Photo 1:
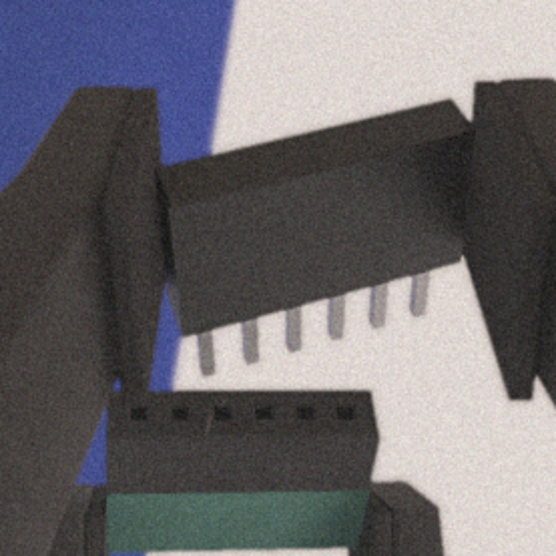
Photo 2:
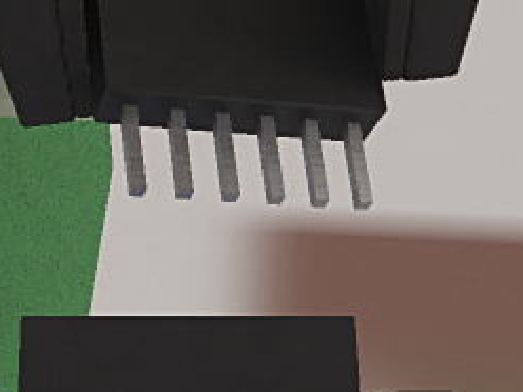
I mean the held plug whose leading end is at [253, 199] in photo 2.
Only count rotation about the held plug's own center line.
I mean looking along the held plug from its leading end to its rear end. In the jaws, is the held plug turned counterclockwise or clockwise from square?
Clockwise
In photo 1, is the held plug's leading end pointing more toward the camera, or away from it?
Away
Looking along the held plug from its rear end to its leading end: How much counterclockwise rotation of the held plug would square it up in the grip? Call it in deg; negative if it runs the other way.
-19
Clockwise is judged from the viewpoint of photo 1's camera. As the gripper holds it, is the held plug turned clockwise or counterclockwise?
Counterclockwise
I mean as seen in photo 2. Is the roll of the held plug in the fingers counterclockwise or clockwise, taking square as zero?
Clockwise
